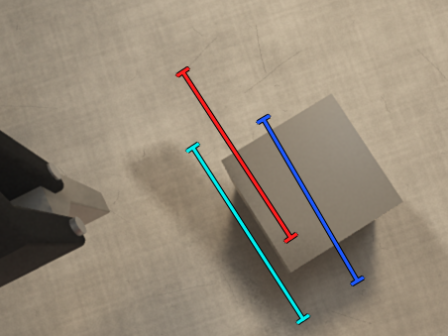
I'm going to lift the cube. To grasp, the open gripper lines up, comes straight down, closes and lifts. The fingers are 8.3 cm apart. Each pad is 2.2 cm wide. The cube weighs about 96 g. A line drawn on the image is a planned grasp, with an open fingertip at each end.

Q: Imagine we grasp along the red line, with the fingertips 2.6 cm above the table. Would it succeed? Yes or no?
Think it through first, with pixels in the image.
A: Open fingertips: (182, 72) and (290, 237)
Way in: a finger hits the cube at (285, 263).
Answer: No
